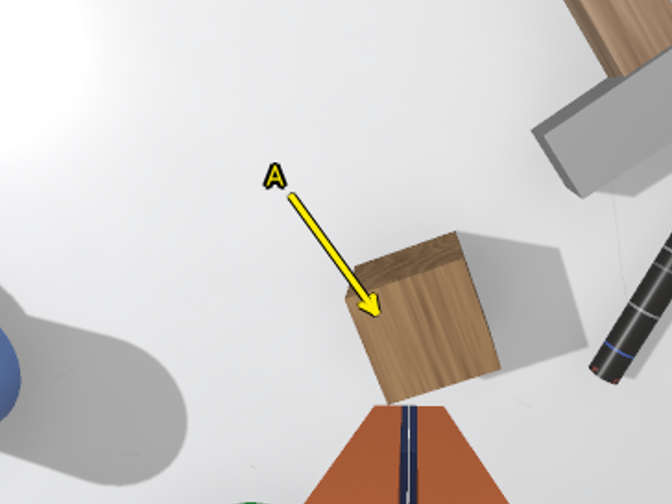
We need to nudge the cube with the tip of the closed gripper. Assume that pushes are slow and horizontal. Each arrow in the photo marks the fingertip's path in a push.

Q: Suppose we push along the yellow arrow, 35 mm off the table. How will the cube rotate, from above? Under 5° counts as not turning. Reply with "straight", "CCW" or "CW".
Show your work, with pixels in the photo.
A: The push goes from (291, 196) to (375, 312).
In the photo, it goes mostly down.
The center of mass is at (423, 313). Projected to the push's height, it's at (423, 320).
The push's line passes left of the center of mass.
Pushing down, left of the center of mass, turns it counterclockwise.
Answer: CCW
